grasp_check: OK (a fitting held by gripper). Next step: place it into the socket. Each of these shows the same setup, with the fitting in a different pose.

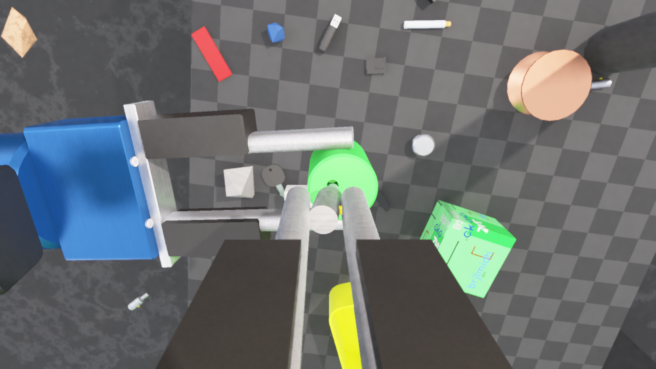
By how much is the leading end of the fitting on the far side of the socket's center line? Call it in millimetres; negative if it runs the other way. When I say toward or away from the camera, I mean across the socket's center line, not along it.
-1.6
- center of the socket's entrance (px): (332,185)

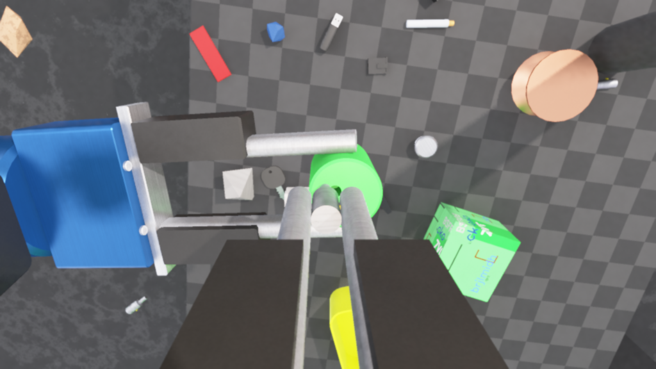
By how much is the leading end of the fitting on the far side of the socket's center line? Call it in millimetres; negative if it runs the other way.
-1.9
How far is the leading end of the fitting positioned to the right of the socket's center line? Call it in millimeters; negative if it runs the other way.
-4.4
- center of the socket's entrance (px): (335,191)

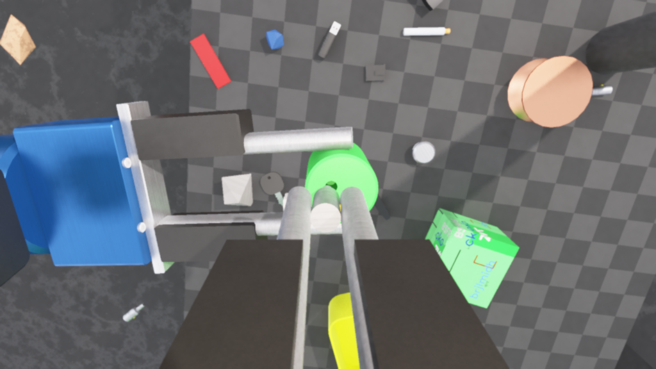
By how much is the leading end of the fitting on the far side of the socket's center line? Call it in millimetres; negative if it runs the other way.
0.6
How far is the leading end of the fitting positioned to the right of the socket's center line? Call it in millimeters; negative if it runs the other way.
-2.0
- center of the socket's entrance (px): (331,186)
